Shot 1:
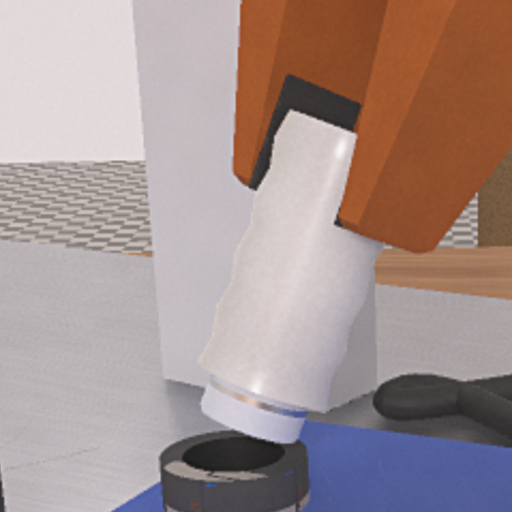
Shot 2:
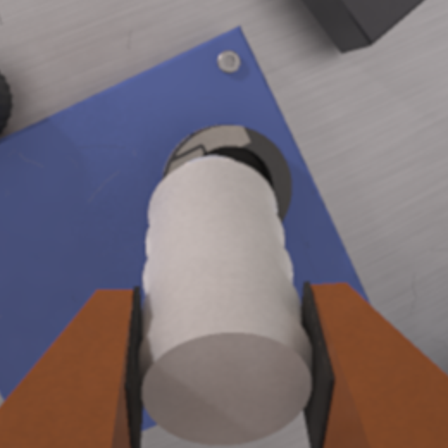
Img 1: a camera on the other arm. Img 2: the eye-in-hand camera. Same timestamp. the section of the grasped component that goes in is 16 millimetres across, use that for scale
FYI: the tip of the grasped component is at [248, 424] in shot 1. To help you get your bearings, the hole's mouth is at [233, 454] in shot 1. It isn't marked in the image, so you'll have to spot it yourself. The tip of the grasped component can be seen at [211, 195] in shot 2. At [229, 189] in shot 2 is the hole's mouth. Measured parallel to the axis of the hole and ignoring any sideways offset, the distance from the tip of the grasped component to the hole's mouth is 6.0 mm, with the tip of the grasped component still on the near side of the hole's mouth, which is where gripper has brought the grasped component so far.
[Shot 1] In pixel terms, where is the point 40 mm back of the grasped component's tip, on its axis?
[334, 179]

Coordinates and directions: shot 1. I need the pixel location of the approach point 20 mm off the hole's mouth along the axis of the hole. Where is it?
[225, 333]

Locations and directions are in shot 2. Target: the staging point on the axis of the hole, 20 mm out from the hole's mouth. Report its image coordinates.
[253, 203]

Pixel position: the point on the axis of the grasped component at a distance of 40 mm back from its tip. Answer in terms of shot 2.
[223, 352]

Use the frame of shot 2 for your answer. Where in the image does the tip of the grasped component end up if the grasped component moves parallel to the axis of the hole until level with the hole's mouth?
[206, 191]

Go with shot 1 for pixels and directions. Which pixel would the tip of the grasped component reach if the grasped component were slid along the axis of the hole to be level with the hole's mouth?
[250, 461]

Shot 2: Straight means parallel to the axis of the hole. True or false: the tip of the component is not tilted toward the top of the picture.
False

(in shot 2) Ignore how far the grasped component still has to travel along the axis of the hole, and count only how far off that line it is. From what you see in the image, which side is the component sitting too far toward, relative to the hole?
The left

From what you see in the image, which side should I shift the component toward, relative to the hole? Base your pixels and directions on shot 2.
The right

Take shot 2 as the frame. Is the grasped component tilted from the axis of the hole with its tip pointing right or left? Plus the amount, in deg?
right, 6.0 deg

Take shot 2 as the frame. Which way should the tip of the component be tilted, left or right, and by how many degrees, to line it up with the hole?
Left, 6.0 degrees

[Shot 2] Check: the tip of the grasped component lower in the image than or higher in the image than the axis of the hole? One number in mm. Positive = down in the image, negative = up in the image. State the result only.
0.2

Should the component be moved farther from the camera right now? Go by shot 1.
Yes

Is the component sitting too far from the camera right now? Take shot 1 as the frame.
No

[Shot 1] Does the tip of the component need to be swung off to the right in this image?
Yes.
